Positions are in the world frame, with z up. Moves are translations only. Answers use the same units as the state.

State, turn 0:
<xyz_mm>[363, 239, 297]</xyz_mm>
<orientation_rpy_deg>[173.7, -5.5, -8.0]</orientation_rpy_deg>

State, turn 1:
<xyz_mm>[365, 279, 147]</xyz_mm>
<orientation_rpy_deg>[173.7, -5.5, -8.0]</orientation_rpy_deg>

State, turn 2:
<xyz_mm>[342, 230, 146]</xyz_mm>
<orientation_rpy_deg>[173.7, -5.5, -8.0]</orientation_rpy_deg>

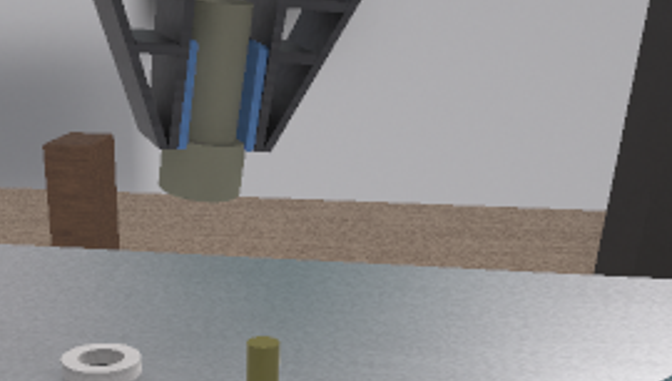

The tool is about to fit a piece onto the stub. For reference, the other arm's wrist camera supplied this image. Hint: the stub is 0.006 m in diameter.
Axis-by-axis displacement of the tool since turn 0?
[-21, -9, -151]
